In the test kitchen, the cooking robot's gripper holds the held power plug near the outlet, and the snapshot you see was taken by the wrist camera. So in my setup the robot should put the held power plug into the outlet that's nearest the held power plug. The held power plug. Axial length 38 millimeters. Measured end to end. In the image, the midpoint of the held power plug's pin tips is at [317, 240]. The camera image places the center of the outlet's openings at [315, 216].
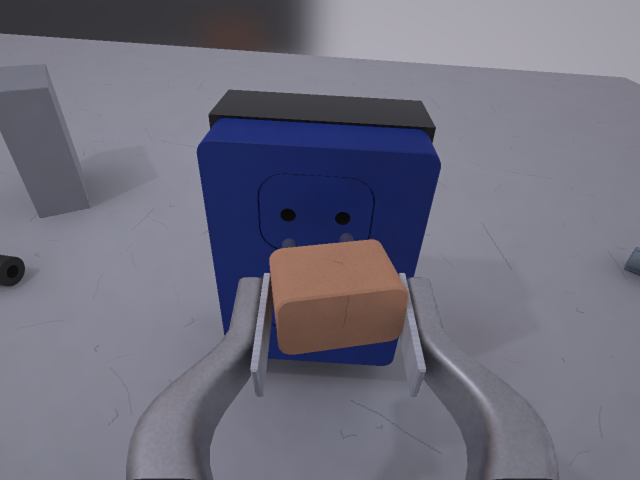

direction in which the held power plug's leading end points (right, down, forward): [-0.17, -0.53, 0.83]
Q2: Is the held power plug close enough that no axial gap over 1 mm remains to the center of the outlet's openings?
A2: no
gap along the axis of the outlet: 11 mm
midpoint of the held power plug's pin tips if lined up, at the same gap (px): [313, 235]
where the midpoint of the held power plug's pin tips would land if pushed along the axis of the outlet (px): [318, 222]
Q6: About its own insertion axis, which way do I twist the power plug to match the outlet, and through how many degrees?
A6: Clockwise, through 2 degrees.
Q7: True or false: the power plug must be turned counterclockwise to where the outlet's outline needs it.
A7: False
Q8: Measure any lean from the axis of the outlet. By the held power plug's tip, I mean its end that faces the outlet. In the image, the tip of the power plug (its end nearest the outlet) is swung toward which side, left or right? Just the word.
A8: left
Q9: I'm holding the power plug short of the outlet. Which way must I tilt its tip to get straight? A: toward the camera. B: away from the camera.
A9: A
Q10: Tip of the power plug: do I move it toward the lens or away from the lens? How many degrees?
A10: Toward the lens, 5°
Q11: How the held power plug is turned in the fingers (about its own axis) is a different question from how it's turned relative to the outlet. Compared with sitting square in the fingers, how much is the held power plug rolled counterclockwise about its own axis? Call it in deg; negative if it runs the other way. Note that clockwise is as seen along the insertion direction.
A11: 0
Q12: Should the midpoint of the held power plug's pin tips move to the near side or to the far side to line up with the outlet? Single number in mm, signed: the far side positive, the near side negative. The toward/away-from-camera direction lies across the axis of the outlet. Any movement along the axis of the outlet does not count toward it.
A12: -2
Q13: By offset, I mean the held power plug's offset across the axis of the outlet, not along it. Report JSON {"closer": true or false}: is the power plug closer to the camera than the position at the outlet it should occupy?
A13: {"closer": false}
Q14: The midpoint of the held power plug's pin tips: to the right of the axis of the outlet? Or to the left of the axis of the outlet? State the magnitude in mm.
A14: right, 1 mm
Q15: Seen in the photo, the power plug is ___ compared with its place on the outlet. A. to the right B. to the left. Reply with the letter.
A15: A
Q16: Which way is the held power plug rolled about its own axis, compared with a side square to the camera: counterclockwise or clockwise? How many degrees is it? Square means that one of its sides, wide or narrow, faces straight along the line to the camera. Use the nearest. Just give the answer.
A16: clockwise, 14 degrees
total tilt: 13 degrees
